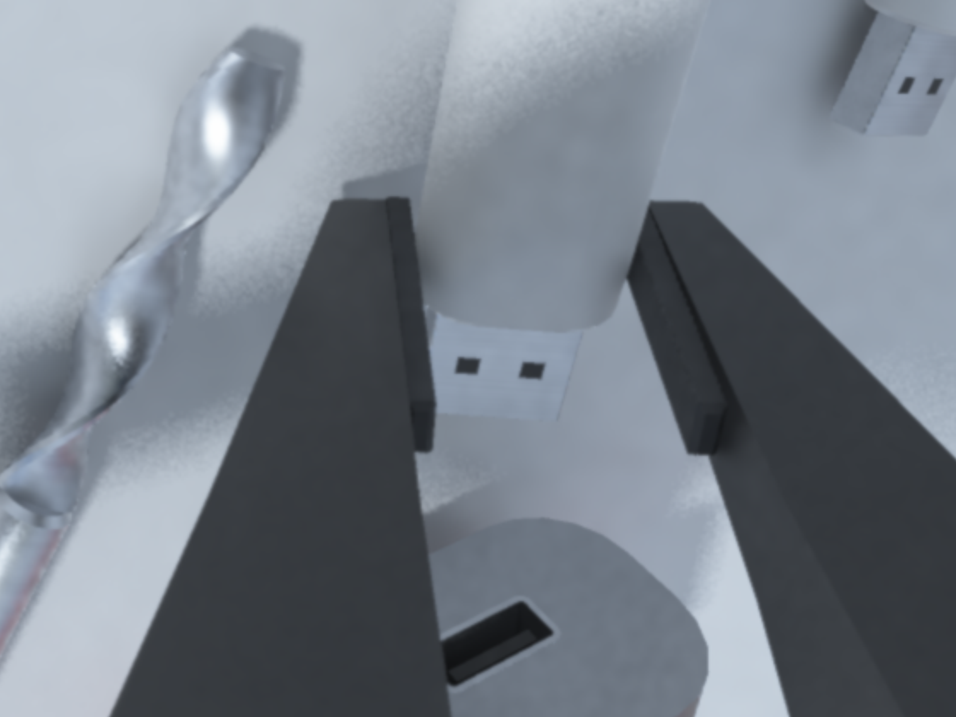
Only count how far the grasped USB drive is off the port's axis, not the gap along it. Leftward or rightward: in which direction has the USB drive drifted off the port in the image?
Leftward
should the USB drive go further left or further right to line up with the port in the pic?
further right
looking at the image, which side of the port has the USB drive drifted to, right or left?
left
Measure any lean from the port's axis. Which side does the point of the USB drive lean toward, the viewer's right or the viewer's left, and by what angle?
The viewer's left, 4°
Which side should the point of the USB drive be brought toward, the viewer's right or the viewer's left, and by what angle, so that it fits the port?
The viewer's right, 4°
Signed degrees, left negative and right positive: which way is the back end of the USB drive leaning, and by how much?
+4°
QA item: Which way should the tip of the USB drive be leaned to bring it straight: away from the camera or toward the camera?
The tip should be leaned 2° toward the camera.
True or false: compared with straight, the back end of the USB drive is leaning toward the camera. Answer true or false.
true
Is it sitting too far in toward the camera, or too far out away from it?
Too far out away from it
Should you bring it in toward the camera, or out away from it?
In toward the camera
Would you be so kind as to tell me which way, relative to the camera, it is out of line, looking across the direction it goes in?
Away from the camera
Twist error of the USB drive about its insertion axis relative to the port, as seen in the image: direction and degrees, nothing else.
clockwise 33°
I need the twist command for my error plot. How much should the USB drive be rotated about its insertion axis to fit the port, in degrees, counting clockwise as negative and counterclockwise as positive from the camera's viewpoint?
33°
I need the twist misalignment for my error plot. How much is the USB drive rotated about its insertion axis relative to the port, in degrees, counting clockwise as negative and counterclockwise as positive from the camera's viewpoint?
-33°
